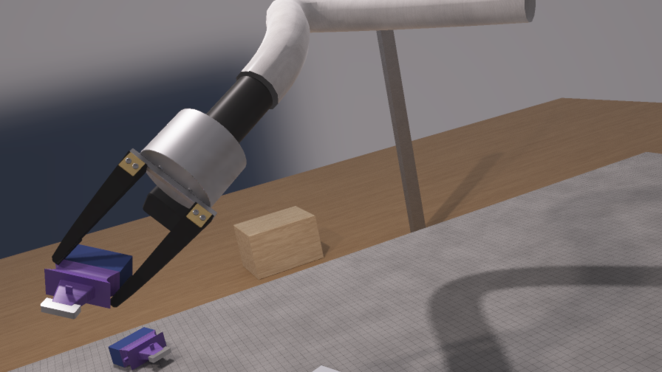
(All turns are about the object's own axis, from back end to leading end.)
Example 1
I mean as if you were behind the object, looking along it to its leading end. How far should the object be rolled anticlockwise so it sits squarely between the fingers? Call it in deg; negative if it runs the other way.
+26
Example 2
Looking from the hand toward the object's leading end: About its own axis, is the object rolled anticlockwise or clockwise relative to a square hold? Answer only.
clockwise
